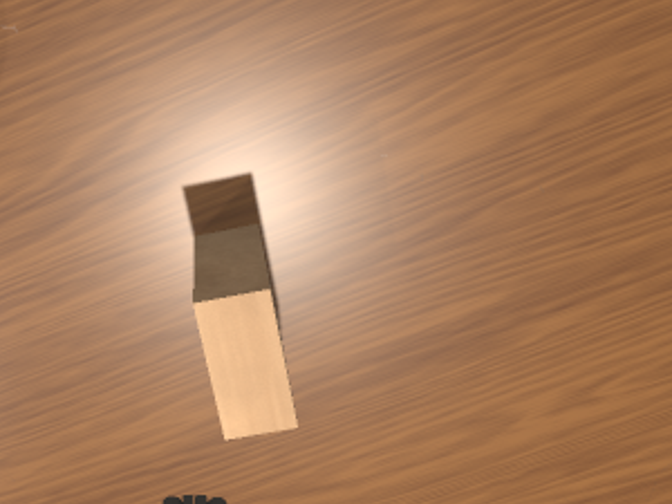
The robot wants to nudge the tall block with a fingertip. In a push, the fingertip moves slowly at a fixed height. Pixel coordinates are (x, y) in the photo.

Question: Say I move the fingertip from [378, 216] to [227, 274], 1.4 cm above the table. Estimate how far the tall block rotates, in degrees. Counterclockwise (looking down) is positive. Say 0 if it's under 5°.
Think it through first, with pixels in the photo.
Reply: In the photo, it goes mostly left.
The center of mass is at [242, 325]. Projected to the push's height, it's at [240, 305].
The push's line passes above the center of mass.
Pushing left, above the center of mass, turns it counterclockwise.
Answer: 33
